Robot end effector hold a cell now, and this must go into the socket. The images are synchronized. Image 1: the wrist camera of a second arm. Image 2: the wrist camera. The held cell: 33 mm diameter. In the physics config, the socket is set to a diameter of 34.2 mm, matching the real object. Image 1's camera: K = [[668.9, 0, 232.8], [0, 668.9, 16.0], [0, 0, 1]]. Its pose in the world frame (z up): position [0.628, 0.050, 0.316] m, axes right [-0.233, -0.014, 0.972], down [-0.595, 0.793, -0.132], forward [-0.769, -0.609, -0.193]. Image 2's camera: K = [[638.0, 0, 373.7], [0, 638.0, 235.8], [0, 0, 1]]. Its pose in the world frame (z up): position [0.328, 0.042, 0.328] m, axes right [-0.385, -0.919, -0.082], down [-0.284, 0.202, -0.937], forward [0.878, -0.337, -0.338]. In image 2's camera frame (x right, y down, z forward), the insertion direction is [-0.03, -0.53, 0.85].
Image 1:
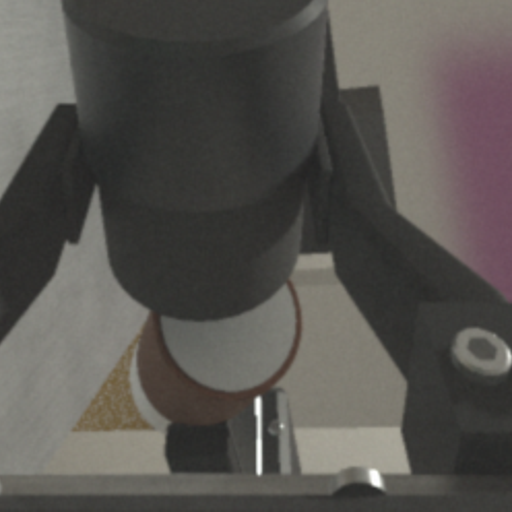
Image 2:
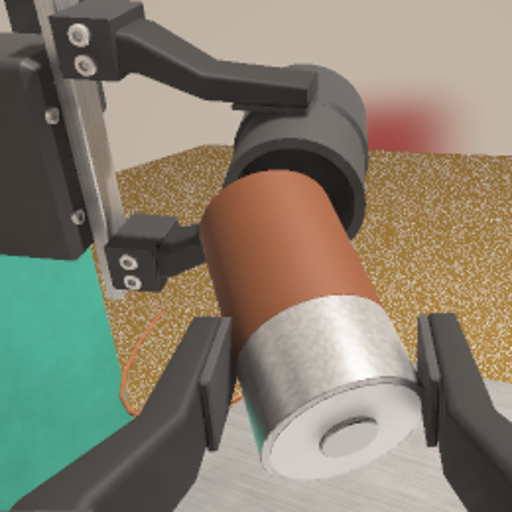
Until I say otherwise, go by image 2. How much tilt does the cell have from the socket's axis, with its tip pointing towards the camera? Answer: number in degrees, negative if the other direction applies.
8
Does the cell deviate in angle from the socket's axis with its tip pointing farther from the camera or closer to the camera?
Closer
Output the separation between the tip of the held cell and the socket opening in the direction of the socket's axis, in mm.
19
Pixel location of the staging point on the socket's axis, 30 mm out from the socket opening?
(284, 265)
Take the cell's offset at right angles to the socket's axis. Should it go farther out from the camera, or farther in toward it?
Farther out from the camera, 4 mm.
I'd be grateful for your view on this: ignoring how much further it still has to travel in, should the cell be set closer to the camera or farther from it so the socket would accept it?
farther
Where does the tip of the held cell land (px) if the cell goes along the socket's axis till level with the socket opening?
(274, 187)
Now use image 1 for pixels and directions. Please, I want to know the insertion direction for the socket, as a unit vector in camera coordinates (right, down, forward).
[0.00, -0.86, -0.51]
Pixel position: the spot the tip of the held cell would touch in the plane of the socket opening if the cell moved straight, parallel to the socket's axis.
(229, 254)
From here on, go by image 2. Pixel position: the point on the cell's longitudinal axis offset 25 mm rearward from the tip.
(294, 295)
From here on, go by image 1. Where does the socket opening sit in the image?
(204, 234)
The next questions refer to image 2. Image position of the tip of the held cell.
(266, 223)
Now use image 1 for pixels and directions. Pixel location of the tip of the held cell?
(229, 313)
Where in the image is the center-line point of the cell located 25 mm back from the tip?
(209, 341)
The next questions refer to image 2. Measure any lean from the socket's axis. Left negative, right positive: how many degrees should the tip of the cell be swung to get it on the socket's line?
22°
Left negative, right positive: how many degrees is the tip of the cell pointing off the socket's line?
-22°
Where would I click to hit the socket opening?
(294, 204)
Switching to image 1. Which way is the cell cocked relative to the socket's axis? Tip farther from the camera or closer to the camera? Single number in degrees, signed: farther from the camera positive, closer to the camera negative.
-21
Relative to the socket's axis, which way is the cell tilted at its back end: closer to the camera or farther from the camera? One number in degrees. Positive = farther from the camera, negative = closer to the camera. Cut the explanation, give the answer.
21
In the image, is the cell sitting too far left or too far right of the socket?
Right
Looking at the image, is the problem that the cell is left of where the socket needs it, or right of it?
It's right of it.
